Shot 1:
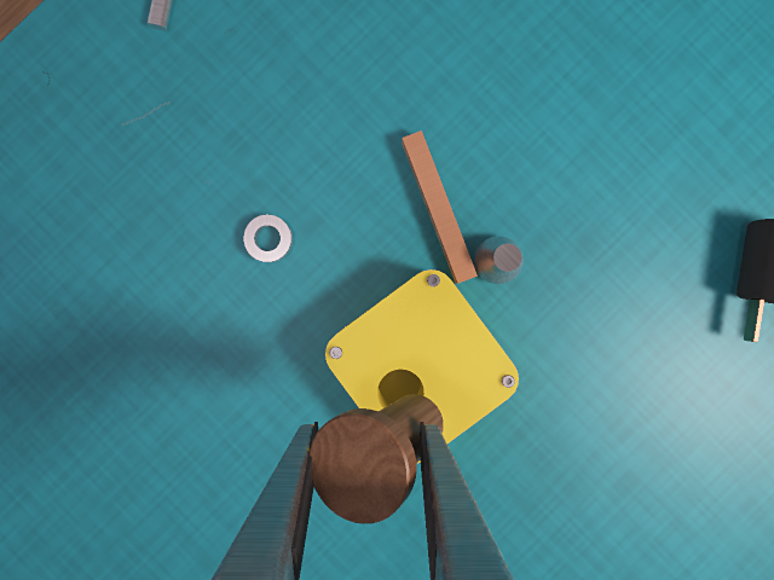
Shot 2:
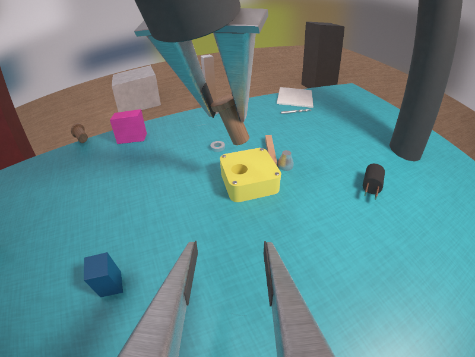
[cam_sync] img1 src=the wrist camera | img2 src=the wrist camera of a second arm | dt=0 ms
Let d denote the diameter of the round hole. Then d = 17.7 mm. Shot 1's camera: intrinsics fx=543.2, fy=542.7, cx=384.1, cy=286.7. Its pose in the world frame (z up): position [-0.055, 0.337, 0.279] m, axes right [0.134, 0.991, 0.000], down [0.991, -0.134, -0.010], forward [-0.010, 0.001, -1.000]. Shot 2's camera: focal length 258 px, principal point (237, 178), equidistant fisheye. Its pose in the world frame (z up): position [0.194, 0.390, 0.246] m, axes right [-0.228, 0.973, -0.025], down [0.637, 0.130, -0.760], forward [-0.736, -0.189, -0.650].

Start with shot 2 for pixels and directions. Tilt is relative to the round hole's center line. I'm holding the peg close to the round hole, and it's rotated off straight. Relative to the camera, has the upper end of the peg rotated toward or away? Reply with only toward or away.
away
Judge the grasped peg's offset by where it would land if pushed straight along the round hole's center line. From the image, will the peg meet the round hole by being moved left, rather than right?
Yes
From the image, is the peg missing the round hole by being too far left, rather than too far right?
No
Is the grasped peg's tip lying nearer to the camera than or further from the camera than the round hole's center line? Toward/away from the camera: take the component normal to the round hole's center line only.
nearer
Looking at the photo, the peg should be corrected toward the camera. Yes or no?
No
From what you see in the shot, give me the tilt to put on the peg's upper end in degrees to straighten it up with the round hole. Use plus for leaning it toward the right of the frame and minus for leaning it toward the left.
20°
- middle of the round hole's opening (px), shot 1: (400, 392)
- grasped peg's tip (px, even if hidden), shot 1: (416, 421)
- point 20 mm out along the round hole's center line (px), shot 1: (402, 403)
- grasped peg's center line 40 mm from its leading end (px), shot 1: (364, 462)
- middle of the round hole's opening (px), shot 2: (239, 169)
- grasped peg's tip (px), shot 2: (241, 140)
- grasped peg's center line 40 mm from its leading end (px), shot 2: (225, 104)
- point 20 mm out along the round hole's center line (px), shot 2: (238, 153)
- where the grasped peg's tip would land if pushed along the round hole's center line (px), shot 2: (242, 170)
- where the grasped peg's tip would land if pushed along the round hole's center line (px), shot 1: (410, 398)
